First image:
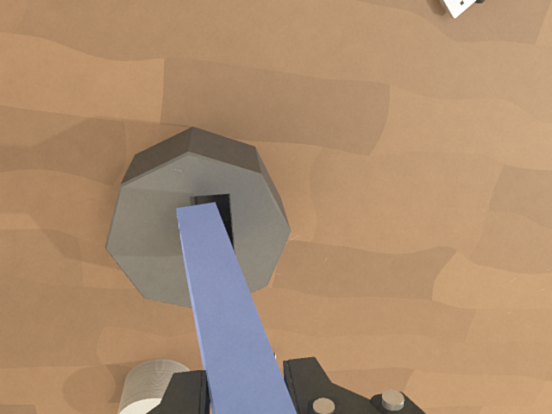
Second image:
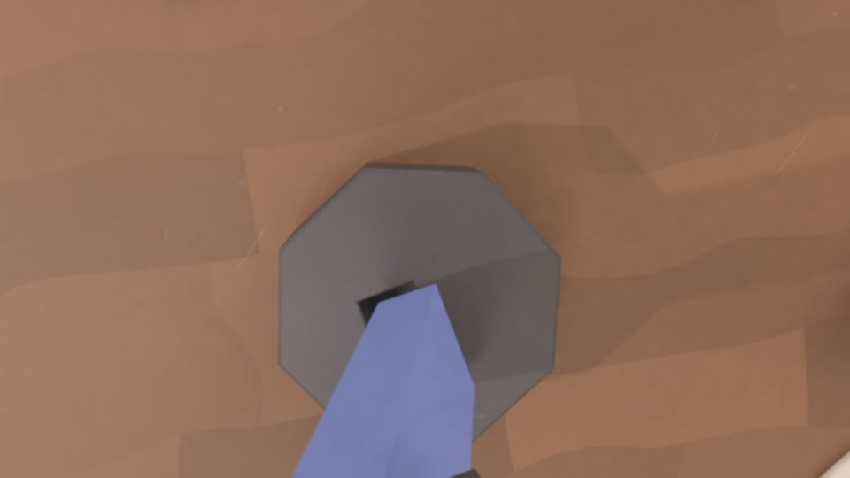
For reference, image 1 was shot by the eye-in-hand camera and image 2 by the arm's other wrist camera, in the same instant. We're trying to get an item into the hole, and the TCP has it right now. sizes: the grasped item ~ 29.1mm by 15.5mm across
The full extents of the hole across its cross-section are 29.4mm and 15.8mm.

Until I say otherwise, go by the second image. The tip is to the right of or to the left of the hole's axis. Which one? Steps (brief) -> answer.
Tip at (426, 345), hole at (405, 341)
Gap along the axis ≈ 8.4 mm
Pushed straight in, it lands at (424, 335)
Its miss has a component of 20.2 px to the right
Scale that way ≈ 3.75 px/mm
Offset = 20.2 / 3.75 = 5.4 mm
Answer: Right
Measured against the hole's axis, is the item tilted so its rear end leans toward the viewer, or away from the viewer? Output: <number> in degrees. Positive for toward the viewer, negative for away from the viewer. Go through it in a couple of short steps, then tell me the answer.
Tip at (426, 345)
50 mm back along its center line: (404, 437)
If it were straight, that would be at (444, 422)
The difference has a component of 9.3 px away from the viewer
At about 4.99 px/mm, that's 9.3 / 4.99 = 1.9 mm
Its rear end leans asin(1.9 / 50) = 2° that way, so its tip points toward the viewer
Answer: -2
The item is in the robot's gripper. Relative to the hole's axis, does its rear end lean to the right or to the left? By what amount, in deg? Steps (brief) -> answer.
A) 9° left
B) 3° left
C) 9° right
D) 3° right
Tip at (426, 345)
50 mm back along its center line: (404, 437)
If it were straight, that would be at (444, 422)
The difference has a component of 41.4 px to the left
At about 5.28 px/mm, that's 41.4 / 5.28 = 7.8 mm
Its rear end leans asin(7.8 / 50) = 9° that way, so its tip points to the right
Answer: A
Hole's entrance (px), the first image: (213, 226)
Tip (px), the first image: (199, 236)
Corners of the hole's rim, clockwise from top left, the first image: (190, 197), (228, 194), (234, 253), (198, 257)
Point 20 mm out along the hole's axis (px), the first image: (212, 251)
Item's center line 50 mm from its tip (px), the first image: (220, 312)
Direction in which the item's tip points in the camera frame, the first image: [-0.28, -0.42, 0.86]
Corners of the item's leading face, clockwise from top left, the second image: (378, 302), (435, 283), (474, 386), (418, 404)
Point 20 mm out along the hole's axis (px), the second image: (408, 365)
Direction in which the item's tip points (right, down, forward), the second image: [0.09, -0.22, 0.97]
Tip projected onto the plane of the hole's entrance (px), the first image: (200, 226)
